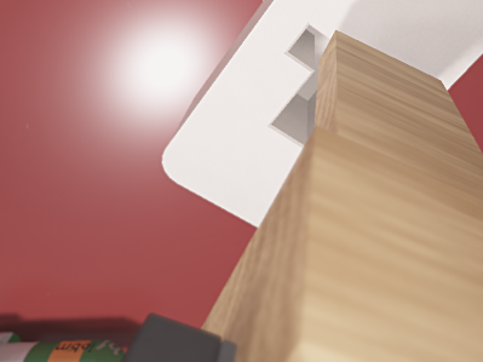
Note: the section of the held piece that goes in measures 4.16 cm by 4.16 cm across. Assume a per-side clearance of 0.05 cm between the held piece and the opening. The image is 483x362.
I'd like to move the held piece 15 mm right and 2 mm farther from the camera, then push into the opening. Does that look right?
Not yet. That move goes the wrong way. Roll the held piece 11.0° clockwise, as seen from its back end. Shift the held piece 15 mm left and 2 mm farther from the camera. Then push it straight in.
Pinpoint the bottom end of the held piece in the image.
[360, 104]
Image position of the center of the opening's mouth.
[320, 99]
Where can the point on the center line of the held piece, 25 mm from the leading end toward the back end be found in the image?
[365, 141]
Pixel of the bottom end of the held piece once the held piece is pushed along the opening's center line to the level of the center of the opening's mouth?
[358, 90]
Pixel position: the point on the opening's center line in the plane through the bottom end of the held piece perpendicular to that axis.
[321, 113]
